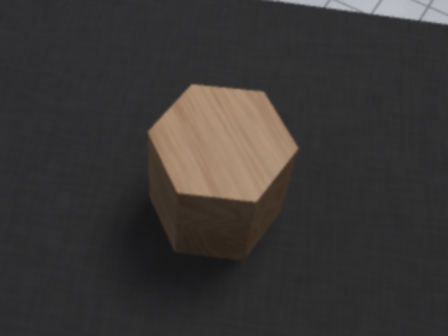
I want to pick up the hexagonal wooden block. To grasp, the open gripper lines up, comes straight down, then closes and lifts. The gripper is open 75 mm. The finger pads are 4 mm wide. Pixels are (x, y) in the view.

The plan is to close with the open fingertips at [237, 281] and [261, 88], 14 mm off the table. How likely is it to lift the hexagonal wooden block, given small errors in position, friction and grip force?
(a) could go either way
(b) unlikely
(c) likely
a
